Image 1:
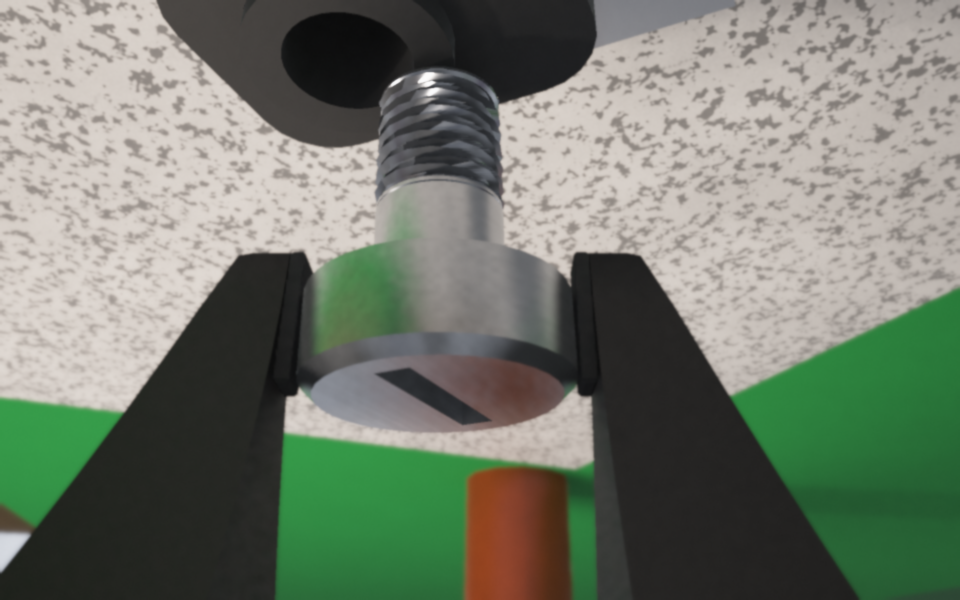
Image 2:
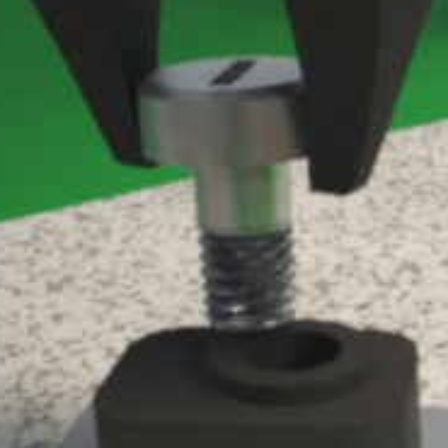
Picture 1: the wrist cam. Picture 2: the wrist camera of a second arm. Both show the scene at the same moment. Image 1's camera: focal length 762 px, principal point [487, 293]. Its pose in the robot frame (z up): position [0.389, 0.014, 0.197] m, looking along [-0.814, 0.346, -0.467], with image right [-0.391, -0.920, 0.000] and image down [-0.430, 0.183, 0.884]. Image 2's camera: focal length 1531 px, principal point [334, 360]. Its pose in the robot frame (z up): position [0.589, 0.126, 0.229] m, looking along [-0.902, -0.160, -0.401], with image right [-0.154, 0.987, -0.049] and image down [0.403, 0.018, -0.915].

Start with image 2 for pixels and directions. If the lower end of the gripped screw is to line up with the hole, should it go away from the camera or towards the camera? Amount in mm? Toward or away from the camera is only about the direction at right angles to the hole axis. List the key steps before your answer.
Image 2: tip at [251, 316], hole at [290, 350]
Image 1: tip at [440, 104], hole at [348, 64]
Let g be the gap along the axis, d the offset away from image 2's camera, and s the offset to the right in image 2
s ≈ -7.5 mm
In image 2 it looks 7.4 mm out along the axis: 0.92 g + 0.39 d + 0.01 s = 7.4
In image 1 it looks 15.3 mm across the axis (right is positive): 0.76 d - 0.65 s = 15.3
Solving: g = 2.3 mm, d = 13.7 mm
Final answer: towards, 13.7 mm
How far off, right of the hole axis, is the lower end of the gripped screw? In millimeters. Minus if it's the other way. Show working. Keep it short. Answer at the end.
Tip at [251, 316], hole at [290, 350]
Gap along the axis ≈ 2.2 mm
Pushed straight in, it lands at [252, 326]
Its miss has a component of 36.9 px left
Scale that way ≈ 4.94 px/mm
Offset = 36.9 / 4.94 = 7.5 mm
Final answer: -7.5
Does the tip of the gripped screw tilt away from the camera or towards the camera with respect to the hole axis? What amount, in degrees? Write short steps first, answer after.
If it were straight, the gripped screw would be seen about 68° from end-on
It's seen about 71° from end-on
Its tail end leans 71 - 68 = 3° away from the camera, so its tip points towards the camera
Final answer: towards, 3°
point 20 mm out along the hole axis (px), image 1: [336, 166]
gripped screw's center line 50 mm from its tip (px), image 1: [439, 398]
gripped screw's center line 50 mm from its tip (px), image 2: [234, 72]
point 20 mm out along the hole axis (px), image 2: [284, 255]
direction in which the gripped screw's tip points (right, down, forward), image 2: [0.05, 0.93, 0.36]
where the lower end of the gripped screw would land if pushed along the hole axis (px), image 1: [440, 94]
